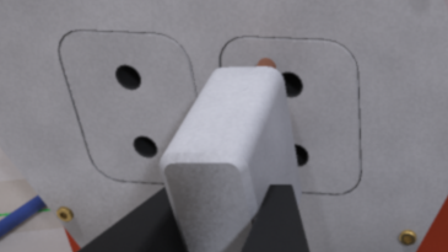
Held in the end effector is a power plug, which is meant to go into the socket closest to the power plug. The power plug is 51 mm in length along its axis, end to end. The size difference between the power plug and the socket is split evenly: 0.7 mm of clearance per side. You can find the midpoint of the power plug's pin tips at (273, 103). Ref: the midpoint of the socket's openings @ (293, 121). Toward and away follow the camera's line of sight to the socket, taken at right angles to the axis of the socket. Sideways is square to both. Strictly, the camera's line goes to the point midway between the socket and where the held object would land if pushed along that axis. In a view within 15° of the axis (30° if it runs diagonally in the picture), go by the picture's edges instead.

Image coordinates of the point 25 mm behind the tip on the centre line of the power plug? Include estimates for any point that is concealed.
(250, 159)
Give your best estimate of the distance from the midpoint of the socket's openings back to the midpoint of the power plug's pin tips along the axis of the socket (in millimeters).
1.7
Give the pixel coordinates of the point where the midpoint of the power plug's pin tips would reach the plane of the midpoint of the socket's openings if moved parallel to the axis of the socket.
(275, 100)
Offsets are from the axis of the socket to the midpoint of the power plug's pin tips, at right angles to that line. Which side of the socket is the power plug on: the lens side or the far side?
the lens side
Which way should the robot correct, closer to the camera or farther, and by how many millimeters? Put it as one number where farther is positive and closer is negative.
+2.6 mm
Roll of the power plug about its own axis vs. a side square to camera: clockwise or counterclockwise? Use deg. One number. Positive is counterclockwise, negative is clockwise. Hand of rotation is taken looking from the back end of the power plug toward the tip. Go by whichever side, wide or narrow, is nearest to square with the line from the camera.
+28
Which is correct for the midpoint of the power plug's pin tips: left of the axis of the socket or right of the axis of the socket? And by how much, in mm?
6.1 mm left
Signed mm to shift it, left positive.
-6.1 mm
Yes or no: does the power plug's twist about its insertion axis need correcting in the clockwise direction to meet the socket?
Yes
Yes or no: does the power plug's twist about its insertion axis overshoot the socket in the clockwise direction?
No
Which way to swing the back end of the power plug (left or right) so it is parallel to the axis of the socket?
Left
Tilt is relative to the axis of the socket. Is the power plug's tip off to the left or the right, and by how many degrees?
The left, 5°
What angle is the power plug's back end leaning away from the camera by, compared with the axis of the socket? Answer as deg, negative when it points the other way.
+1
